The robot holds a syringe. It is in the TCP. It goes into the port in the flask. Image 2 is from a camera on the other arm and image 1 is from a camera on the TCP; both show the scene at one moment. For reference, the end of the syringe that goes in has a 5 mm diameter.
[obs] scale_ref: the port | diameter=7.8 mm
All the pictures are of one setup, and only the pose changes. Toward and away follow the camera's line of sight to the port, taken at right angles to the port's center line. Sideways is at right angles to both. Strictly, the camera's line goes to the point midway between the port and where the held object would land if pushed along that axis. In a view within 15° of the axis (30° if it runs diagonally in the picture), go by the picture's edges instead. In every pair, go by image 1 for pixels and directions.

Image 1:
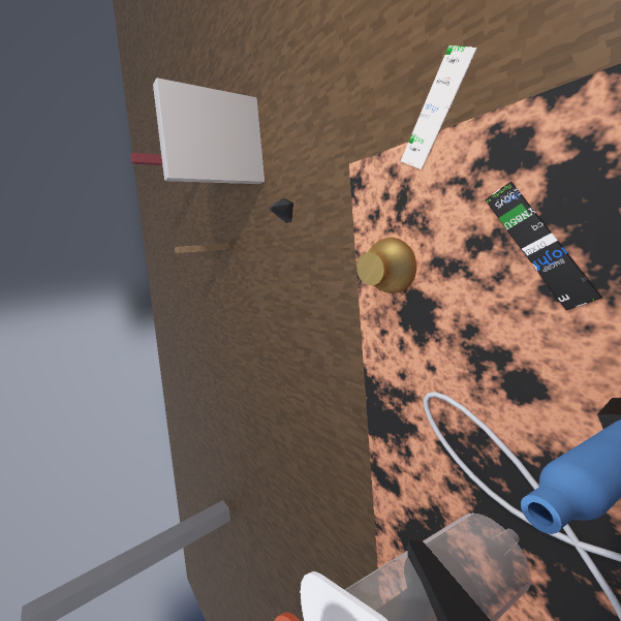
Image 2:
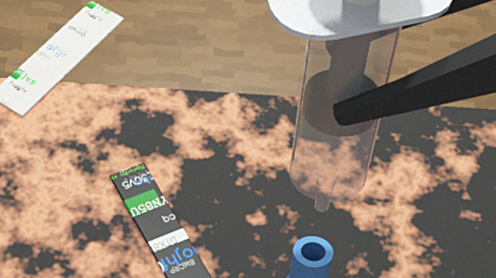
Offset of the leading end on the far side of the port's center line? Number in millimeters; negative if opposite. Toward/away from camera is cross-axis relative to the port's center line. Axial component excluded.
0.0
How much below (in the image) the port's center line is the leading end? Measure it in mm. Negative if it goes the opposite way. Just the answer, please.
0.0
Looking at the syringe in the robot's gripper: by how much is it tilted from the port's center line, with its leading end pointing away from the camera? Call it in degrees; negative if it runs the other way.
0.0
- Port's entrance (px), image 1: [540, 514]
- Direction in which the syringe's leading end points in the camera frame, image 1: [0.87, 0.00, 0.50]

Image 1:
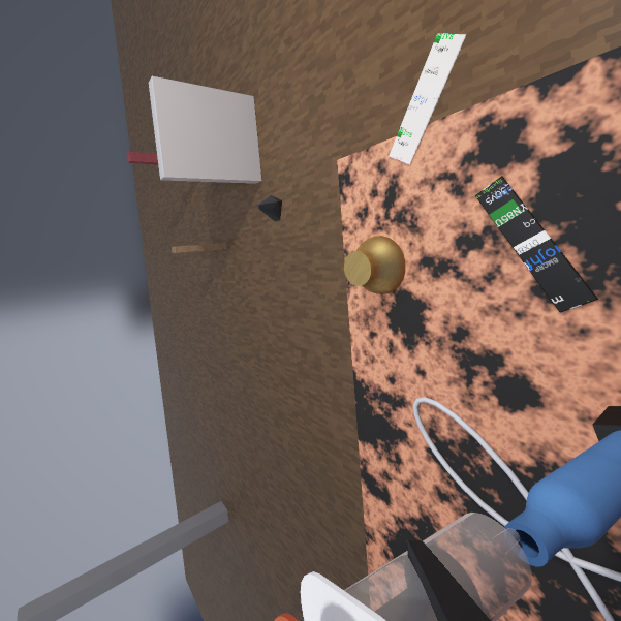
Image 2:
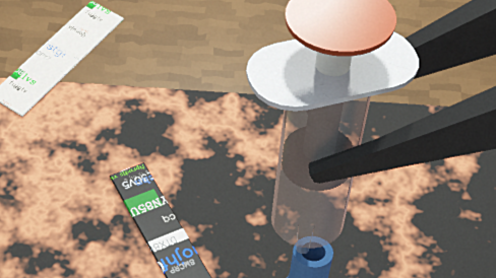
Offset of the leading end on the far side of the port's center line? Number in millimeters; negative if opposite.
1.0
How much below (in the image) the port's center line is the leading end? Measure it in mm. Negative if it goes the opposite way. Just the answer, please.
-3.2
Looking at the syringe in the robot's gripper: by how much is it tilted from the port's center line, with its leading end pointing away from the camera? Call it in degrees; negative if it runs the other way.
-0.6
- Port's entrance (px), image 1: [524, 543]
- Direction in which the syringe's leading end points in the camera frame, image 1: [0.87, -0.01, 0.49]
